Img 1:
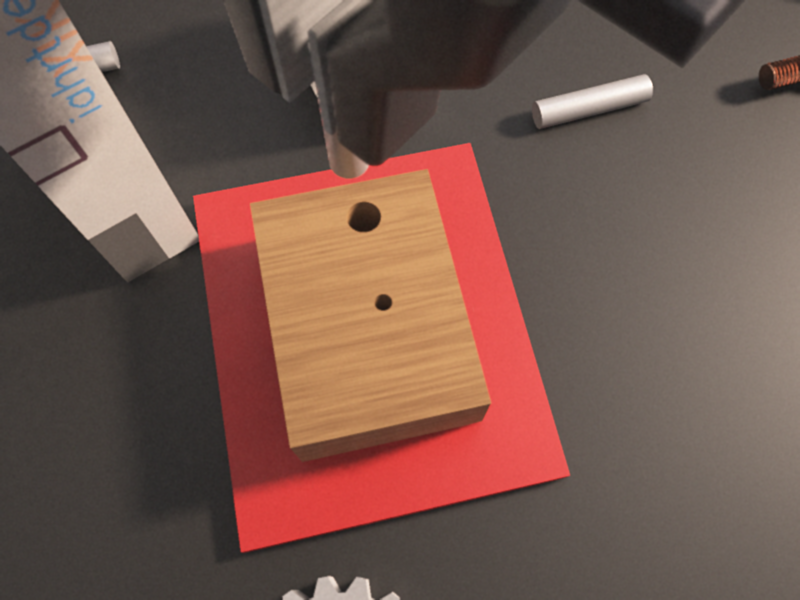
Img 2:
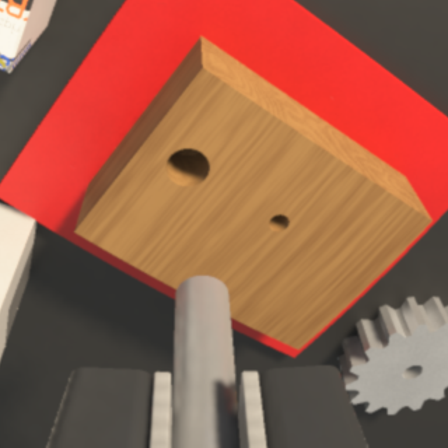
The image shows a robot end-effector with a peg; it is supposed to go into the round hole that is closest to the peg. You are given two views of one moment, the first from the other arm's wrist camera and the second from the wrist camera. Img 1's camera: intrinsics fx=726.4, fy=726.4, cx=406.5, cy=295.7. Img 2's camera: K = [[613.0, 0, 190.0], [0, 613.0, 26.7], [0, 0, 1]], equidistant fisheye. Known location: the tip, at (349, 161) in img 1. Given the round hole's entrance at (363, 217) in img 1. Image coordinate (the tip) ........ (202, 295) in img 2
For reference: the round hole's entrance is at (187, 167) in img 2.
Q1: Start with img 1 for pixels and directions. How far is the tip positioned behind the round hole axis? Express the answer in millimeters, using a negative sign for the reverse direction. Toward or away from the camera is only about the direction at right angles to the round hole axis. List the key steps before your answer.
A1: Img 1: tip at (349, 161), round hole at (363, 217)
Img 2: tip at (202, 295), round hole at (187, 167)
Let g be the gap along the axis, d the offset away from img 1's camera, and s the offset to the right in img 1
s ≈ -1.8 mm
In img 1 it looks 11.3 mm out along the axis: 0.47 g + 0.88 d + 0.01 s = 11.3
In img 2 it looks 19.7 mm out along the axis: 0.49 g - 0.57 d - 0.66 s = 19.7
Solving: g = 32.5 mm, d = -4.5 mm
Final answer: -4.5

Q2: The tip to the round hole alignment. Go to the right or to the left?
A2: right

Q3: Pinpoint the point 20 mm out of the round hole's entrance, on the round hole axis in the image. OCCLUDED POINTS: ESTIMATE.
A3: (359, 174)

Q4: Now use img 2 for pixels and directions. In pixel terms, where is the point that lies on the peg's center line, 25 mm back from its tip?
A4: (205, 425)

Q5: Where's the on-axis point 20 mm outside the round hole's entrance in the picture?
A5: (187, 226)

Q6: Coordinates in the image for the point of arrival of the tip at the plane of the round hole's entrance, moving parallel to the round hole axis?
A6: (199, 186)

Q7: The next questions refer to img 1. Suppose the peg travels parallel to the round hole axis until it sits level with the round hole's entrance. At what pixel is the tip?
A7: (358, 234)
